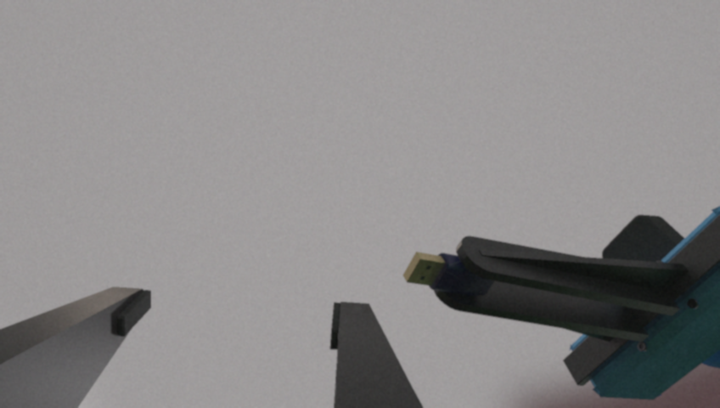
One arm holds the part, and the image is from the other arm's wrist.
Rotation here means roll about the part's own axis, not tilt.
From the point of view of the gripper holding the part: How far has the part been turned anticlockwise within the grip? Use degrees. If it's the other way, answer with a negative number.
-7.9
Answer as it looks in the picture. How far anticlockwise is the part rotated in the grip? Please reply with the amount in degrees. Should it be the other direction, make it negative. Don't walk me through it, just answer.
7.9
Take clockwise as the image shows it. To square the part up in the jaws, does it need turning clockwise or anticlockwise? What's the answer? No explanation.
Clockwise
